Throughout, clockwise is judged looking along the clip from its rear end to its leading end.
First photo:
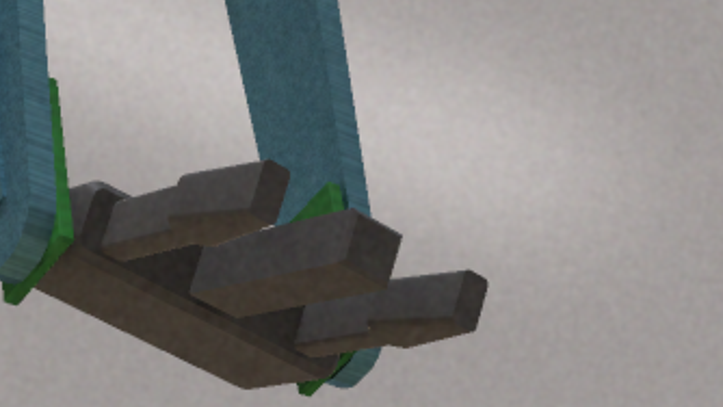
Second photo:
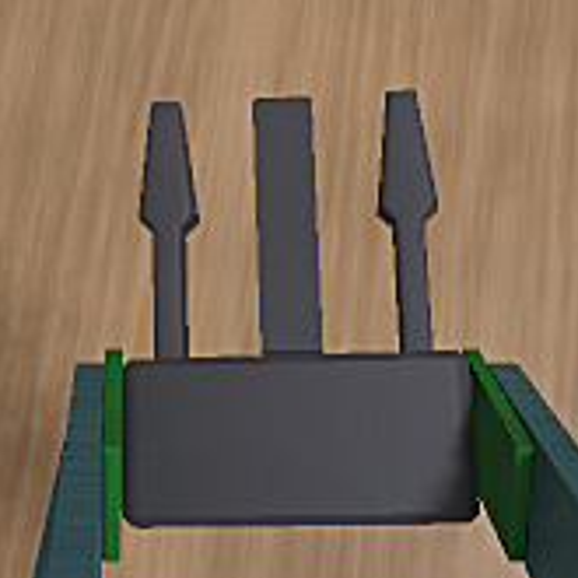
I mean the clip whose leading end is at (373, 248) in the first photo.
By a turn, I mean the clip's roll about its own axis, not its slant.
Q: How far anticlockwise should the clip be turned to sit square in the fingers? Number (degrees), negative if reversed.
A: -8
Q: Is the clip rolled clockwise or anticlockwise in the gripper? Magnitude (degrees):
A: 8 deg anticlockwise
